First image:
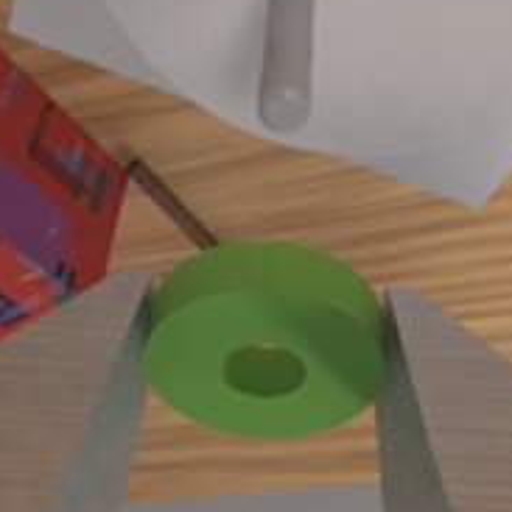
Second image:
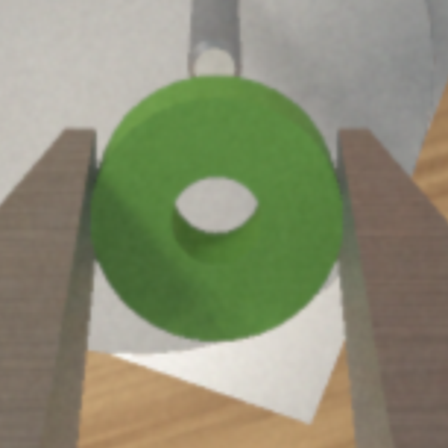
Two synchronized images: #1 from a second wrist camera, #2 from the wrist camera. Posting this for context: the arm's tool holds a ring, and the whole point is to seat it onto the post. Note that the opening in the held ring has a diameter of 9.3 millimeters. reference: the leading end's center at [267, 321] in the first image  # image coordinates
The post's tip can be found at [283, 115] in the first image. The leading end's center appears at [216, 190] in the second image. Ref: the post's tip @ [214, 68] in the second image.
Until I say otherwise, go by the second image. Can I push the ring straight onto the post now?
Yes. It's lined up and straight, so push it straight on.
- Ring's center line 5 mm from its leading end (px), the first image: [264, 355]
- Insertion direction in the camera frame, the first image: [0.06, -0.74, 0.67]
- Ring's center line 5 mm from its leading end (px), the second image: [216, 211]
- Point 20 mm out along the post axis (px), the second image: [214, 121]
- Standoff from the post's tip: 39.9 mm
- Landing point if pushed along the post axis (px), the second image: [216, 68]
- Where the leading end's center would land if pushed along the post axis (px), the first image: [281, 114]
